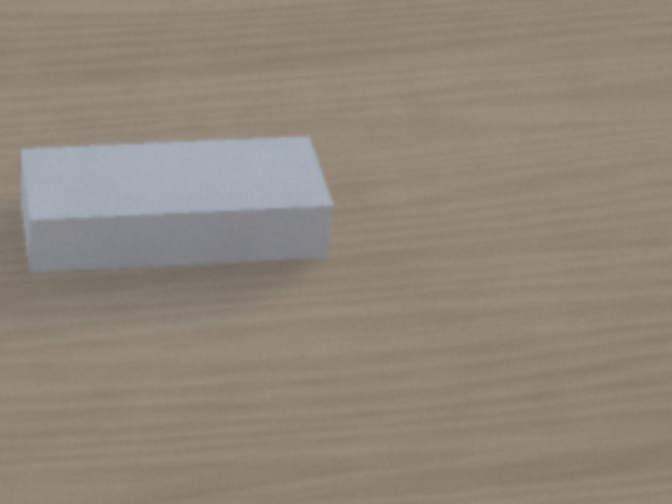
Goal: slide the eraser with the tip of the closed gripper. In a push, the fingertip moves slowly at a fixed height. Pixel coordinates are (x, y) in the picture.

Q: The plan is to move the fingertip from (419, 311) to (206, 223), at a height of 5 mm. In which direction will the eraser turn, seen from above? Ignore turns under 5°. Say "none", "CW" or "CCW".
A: CCW
